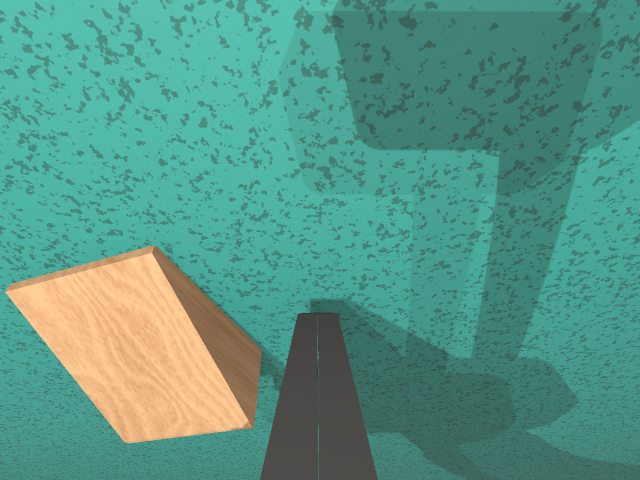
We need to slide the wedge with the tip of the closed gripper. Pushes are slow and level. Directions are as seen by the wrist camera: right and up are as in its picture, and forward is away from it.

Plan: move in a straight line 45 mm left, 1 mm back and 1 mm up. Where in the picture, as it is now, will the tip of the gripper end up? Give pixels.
(179, 322)

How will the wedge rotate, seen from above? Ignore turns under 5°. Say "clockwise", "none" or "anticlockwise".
anticlockwise

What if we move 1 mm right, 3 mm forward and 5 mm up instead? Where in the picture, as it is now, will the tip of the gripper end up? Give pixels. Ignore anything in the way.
(319, 308)
